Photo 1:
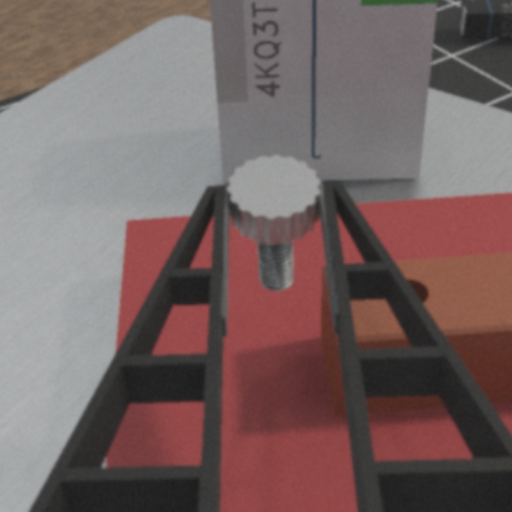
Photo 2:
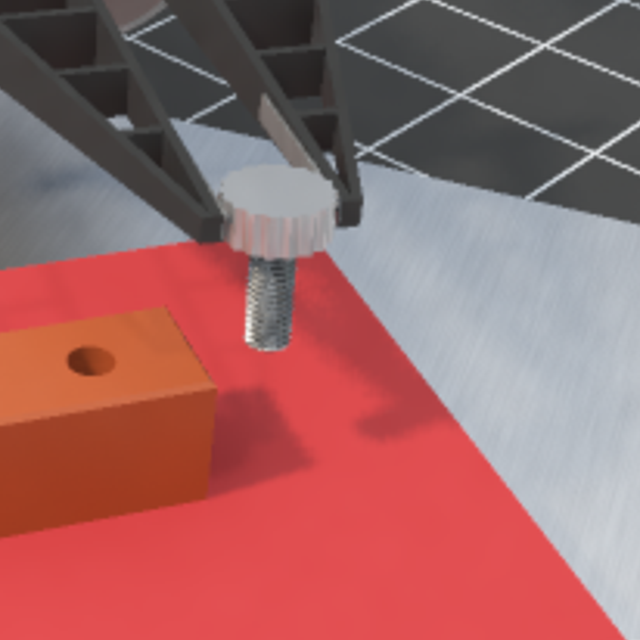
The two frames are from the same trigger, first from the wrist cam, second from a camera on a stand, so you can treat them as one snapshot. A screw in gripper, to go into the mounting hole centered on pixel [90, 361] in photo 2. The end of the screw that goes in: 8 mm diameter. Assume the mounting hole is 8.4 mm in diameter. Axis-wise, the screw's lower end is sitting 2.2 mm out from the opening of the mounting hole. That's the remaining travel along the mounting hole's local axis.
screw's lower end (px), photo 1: (276, 278)
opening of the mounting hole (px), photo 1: (410, 292)
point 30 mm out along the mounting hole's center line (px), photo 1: (421, 186)
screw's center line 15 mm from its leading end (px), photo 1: (275, 232)
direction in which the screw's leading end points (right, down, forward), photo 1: [0.05, 0.76, 0.65]
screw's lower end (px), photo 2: (267, 340)
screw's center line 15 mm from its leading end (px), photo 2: (272, 263)
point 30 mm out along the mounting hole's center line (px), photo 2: (99, 211)
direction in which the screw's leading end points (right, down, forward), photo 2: [0.00, 0.88, 0.47]
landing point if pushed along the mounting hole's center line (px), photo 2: (266, 351)
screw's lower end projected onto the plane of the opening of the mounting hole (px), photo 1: (276, 285)

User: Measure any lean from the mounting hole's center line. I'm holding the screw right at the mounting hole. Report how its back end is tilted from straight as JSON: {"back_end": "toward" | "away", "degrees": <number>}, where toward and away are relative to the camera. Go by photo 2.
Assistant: {"back_end": "away", "degrees": 4}

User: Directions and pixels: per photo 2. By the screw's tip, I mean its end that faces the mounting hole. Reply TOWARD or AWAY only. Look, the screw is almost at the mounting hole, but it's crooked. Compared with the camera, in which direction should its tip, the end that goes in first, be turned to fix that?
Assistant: AWAY

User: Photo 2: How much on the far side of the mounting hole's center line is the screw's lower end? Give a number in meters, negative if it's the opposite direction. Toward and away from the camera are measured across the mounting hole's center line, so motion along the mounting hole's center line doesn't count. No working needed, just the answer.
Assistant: +0.007

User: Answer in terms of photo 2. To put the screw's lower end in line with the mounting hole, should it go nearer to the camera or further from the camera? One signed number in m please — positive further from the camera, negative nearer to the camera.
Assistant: -0.007
